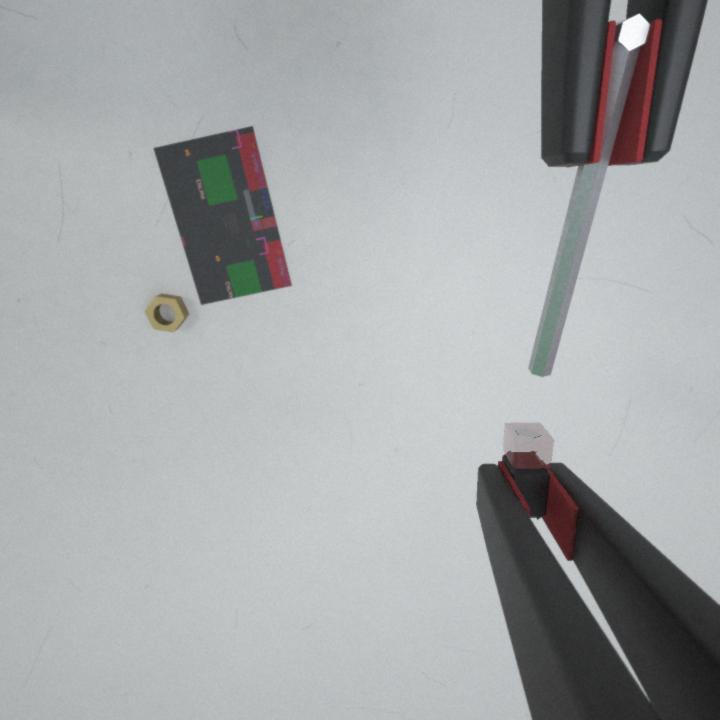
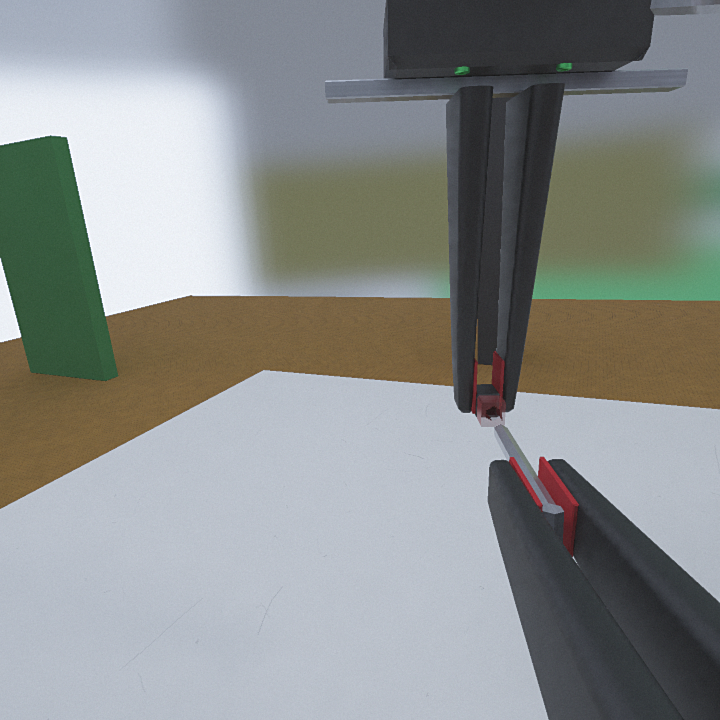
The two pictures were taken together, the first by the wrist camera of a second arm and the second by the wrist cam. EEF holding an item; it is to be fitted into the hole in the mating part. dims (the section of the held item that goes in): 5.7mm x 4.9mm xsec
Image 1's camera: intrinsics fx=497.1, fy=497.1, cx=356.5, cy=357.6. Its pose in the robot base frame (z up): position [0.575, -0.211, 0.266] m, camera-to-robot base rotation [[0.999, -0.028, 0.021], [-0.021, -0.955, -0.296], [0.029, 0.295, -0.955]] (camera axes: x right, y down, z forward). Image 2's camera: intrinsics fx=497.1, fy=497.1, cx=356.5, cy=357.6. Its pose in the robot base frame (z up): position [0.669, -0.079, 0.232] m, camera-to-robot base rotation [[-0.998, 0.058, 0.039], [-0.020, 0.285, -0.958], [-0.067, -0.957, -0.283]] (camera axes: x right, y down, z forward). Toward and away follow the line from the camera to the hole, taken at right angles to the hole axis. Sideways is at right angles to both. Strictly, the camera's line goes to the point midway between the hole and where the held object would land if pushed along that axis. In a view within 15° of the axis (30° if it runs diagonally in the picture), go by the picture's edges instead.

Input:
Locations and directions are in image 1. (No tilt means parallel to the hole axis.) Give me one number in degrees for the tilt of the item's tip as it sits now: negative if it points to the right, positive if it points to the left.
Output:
+8°
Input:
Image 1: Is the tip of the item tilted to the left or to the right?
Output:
The tip is tilted to the left.
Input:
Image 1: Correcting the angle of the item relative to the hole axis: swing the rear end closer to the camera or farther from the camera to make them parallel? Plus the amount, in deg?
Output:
farther, 6 degrees
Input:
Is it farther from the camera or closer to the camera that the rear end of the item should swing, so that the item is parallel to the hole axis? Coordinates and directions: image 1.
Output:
farther
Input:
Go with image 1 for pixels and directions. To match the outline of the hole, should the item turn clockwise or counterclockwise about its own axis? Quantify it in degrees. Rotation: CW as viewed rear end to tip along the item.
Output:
0 degrees
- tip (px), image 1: (539, 372)
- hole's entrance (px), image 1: (528, 431)
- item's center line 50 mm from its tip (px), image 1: (594, 160)
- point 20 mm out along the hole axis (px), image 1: (535, 358)
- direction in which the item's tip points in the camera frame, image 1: [-0.07, 0.90, 0.43]
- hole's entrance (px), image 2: (493, 414)
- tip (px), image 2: (500, 431)
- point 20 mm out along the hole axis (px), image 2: (506, 435)
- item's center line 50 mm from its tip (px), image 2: (530, 482)
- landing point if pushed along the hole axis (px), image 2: (490, 414)
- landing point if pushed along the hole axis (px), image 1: (533, 431)
